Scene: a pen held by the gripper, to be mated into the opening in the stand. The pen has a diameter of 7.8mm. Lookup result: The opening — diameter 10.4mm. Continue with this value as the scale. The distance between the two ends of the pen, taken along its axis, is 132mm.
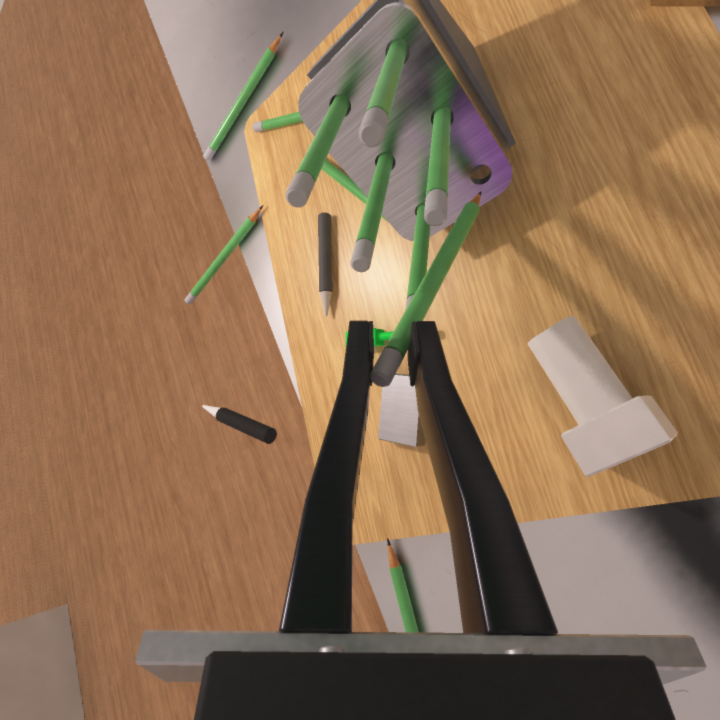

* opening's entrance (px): (480, 174)
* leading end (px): (480, 192)
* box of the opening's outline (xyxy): [469, 164, 491, 184]
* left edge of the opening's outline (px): (469, 176)
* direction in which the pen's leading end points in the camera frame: [0.42, -0.69, 0.59]
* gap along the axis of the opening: 3.0 mm
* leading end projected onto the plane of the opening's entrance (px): (480, 189)
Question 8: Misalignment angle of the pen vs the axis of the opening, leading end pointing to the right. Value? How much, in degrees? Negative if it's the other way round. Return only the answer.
16
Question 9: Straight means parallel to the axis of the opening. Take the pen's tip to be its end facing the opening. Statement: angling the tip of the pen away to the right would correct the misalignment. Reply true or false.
false
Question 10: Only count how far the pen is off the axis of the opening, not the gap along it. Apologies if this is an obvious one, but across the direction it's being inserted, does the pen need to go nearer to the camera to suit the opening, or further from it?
nearer
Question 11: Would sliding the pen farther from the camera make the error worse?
Yes
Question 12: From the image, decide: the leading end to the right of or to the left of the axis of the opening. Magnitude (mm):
left, 0.5 mm
